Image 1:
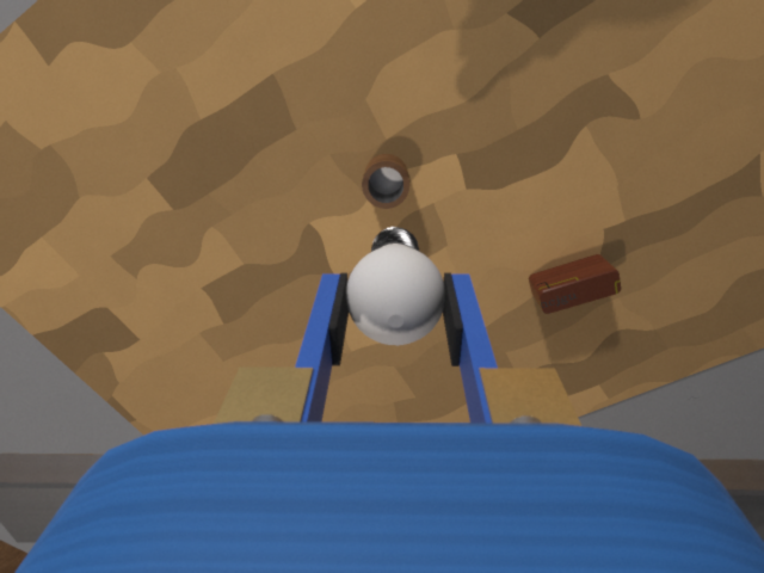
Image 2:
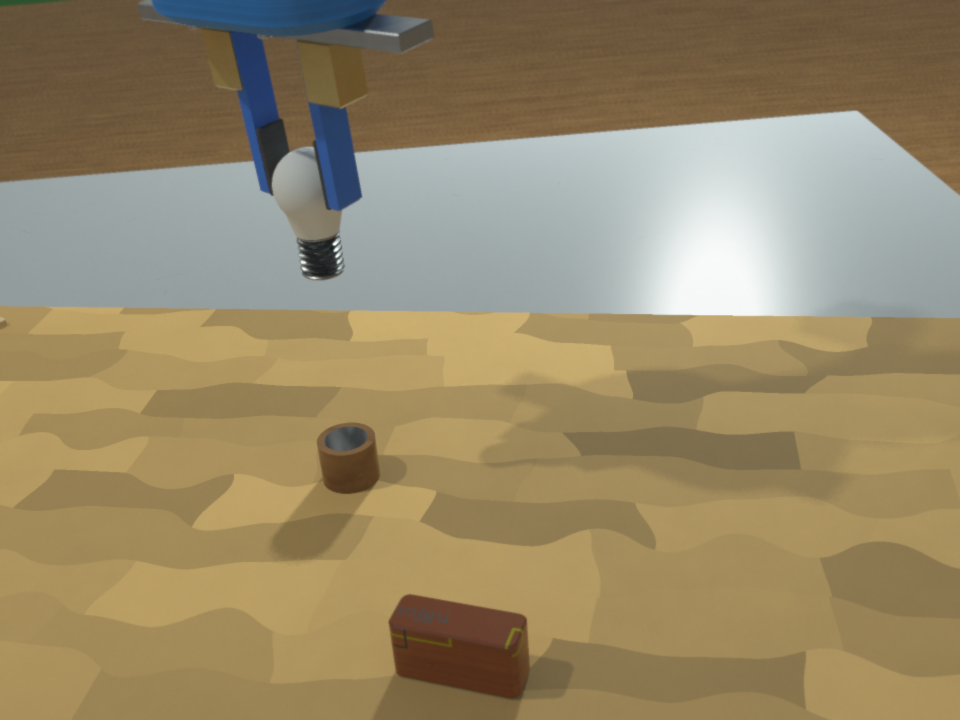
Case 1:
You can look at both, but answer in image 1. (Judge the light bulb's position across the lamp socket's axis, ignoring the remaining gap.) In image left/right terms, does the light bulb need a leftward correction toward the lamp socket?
Yes
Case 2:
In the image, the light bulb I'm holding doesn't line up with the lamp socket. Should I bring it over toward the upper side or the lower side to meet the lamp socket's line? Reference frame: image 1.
upper
